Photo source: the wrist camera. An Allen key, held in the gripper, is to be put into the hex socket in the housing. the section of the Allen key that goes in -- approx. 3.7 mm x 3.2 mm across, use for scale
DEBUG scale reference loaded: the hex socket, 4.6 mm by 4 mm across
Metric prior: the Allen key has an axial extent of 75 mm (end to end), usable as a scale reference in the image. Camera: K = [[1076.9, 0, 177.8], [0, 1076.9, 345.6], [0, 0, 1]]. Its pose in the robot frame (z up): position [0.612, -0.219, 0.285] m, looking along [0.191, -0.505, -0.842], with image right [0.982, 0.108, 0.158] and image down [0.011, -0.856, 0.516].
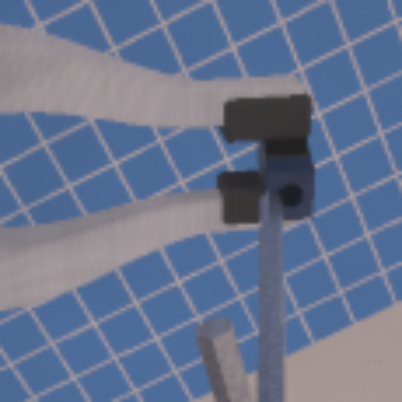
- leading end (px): [270, 200]
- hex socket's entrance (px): [290, 195]
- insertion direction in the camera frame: [-0.01, -0.56, 0.83]
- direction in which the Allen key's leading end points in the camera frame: [0.07, -0.57, 0.82]
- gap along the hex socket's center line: 0.3 mm
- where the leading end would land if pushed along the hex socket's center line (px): [270, 199]
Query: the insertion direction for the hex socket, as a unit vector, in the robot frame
[0.15, 0.06, -0.99]
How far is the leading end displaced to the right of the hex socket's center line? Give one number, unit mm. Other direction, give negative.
-3.2
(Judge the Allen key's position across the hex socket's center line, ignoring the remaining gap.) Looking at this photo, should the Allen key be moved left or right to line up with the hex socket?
It should be moved right.
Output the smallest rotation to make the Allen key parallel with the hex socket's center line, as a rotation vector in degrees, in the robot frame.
[-1, 4, 0]
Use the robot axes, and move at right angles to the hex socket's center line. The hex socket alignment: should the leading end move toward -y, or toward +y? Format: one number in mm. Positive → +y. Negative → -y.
1.1
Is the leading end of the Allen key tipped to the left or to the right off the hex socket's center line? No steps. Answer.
right
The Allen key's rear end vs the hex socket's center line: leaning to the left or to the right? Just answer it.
left
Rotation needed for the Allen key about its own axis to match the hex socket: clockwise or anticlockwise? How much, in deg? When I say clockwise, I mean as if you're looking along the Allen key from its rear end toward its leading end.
Hard to tell from this view: somewhere between 26.0° clockwise and 14.0° anticlockwise. I'd look again from closer, or from another side.
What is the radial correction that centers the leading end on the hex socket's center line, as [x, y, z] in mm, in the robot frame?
[3.0, 1.1, 0.5]
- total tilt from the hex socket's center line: 4.3°
